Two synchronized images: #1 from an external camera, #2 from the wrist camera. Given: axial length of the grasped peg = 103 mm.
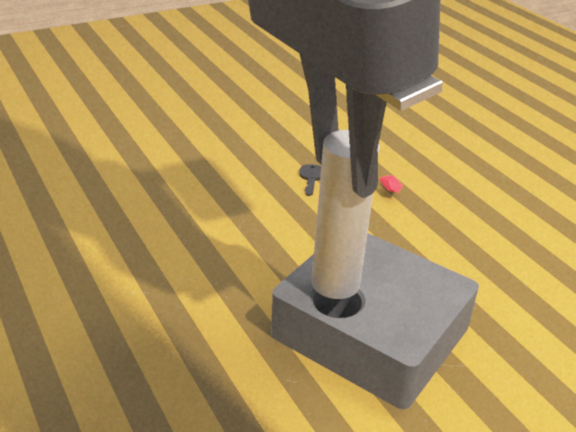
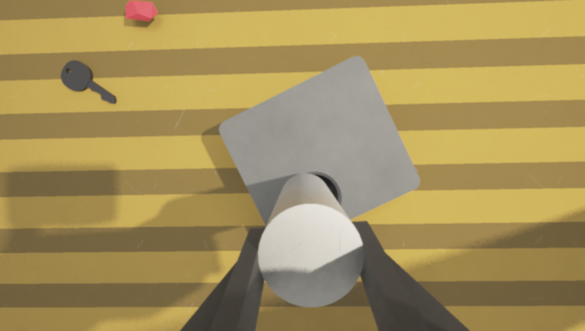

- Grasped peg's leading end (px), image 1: (335, 282)
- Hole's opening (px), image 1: (337, 298)
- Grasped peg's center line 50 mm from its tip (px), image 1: (342, 219)
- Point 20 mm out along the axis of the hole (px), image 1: (340, 275)
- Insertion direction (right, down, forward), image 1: [-0.04, 0.81, 0.59]
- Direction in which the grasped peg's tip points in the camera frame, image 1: [-0.05, 0.81, 0.59]
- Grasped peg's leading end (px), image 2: (305, 197)
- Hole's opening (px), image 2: (314, 198)
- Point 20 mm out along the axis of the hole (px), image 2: (316, 204)
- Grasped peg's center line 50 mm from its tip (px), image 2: (306, 215)
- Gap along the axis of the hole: 8.2 mm
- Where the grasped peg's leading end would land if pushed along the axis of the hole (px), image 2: (305, 195)
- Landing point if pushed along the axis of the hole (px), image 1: (334, 291)

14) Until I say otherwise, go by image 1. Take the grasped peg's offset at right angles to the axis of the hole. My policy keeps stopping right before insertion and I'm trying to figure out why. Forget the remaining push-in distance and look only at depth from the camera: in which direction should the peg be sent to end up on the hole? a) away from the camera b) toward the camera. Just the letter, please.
b

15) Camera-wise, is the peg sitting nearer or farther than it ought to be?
farther

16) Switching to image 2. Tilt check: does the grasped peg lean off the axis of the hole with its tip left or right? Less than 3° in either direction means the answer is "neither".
neither
